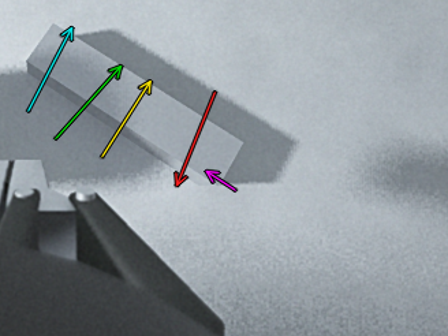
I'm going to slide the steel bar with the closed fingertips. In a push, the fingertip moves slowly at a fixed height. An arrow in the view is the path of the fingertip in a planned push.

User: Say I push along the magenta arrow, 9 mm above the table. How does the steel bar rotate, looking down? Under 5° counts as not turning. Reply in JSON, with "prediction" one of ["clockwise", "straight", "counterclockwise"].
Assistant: {"prediction": "straight"}
